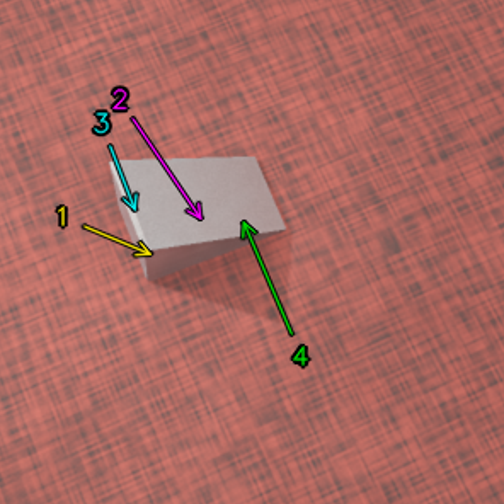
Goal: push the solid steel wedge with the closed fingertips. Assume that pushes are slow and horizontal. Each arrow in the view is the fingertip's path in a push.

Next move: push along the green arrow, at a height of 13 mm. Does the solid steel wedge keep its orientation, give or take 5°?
No.
